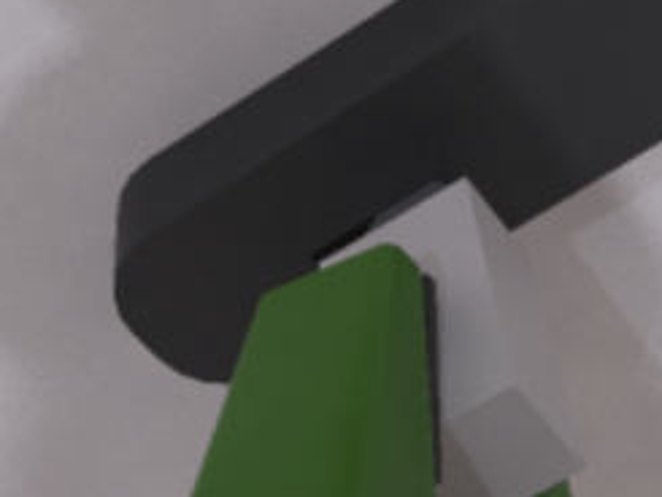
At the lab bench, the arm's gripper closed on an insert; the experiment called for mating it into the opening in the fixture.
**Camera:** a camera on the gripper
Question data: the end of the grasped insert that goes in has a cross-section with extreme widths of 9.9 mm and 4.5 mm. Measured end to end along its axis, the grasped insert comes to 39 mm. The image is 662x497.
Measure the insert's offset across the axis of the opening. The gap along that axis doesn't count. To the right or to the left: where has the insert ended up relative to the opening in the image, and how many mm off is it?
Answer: To the right, 6.0 mm
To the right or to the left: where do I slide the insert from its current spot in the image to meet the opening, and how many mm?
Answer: To the left, 6.0 mm
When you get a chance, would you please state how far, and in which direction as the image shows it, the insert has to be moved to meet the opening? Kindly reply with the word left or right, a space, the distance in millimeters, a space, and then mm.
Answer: left 6.0 mm
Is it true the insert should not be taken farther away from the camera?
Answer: No
